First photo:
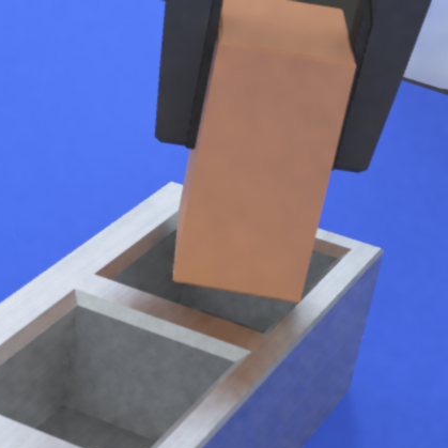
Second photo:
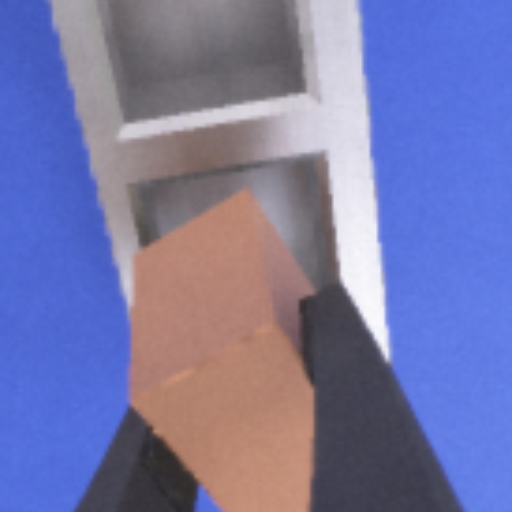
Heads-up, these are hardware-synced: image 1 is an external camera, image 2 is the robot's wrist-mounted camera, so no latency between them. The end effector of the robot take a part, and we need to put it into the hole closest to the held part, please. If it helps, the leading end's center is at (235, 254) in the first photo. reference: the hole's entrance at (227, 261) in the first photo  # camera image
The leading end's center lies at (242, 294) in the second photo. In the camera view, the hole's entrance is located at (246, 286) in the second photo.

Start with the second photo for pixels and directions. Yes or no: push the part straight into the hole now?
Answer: No. Twist the part 22° clockwise, as seen from its tail end. Then slide it straight in.

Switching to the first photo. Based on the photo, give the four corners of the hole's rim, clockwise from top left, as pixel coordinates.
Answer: (107, 273), (198, 204), (339, 249), (261, 327)

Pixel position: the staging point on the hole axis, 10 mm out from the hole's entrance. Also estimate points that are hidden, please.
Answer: (236, 215)

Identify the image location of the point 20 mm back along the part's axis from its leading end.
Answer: (255, 161)

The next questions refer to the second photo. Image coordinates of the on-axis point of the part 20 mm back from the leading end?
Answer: (251, 351)

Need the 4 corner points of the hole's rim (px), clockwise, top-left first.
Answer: (138, 193), (316, 162), (341, 369), (185, 396)

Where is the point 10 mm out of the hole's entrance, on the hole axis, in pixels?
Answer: (251, 312)

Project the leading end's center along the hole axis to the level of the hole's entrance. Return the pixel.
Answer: (241, 290)

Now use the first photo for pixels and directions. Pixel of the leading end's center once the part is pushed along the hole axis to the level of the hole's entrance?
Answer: (234, 261)

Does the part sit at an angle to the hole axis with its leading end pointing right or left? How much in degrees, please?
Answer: 1° left
